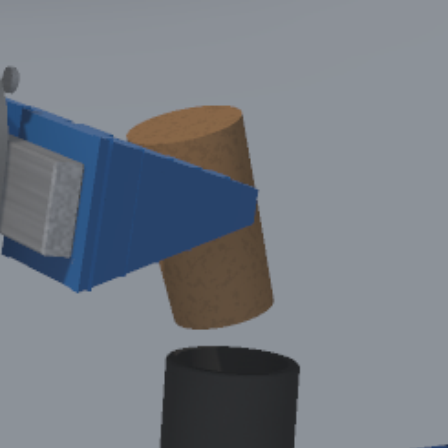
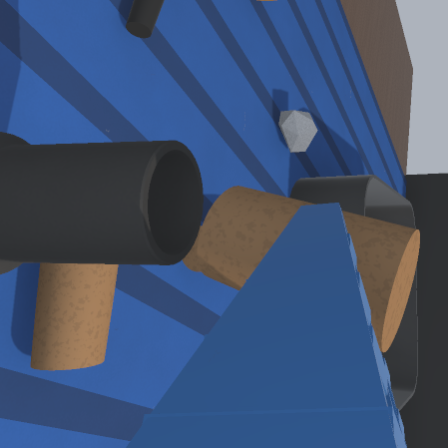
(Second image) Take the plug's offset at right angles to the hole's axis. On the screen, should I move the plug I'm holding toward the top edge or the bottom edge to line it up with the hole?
top
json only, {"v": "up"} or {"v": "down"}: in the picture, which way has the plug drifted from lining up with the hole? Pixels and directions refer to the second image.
{"v": "down"}
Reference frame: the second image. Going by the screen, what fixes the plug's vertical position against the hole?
Bring it higher
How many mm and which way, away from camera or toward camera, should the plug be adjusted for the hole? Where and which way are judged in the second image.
1.2 mm toward the camera.
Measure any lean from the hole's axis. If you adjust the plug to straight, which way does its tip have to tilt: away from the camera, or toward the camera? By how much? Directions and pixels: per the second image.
Toward the camera, 8 degrees
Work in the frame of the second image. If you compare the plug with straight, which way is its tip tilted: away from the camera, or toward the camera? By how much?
Away from the camera, 8 degrees
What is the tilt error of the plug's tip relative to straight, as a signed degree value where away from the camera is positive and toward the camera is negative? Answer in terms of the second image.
+8°
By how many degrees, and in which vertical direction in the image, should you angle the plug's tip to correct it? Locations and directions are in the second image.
15° down
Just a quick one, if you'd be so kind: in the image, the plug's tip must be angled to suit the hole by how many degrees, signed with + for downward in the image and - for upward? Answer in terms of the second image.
+15°
